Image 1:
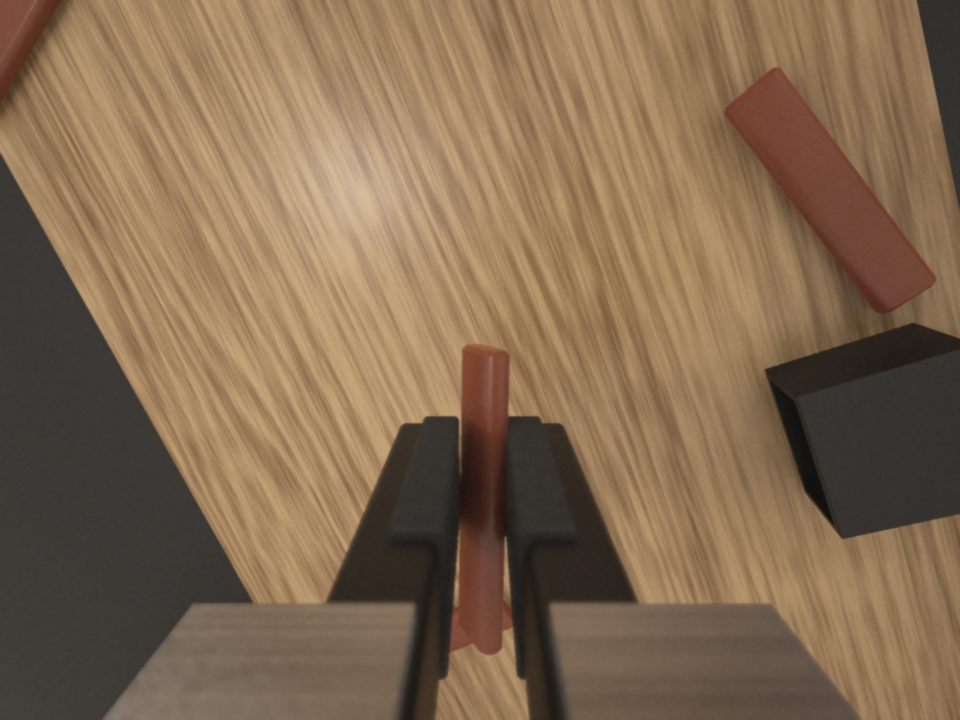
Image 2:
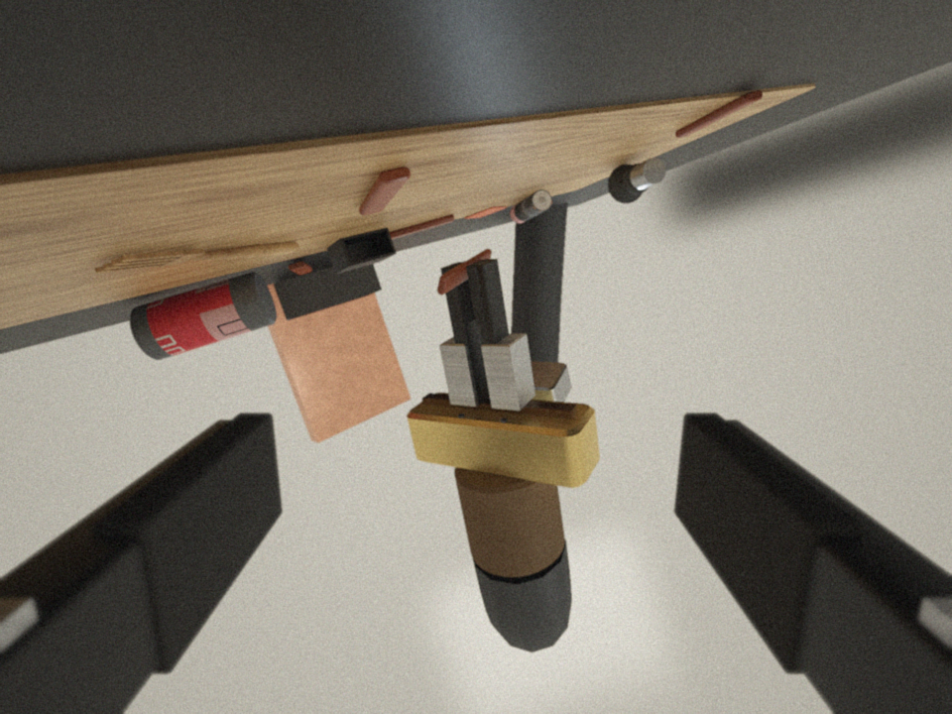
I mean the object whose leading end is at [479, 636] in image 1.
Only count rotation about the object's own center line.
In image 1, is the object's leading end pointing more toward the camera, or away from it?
Away

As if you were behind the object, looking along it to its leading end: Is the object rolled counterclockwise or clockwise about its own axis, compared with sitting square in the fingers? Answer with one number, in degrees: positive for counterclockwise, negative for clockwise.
29

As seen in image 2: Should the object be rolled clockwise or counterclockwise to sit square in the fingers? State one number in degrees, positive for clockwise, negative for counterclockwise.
-29

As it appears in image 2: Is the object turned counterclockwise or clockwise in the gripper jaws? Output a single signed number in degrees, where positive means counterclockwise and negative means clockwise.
-29
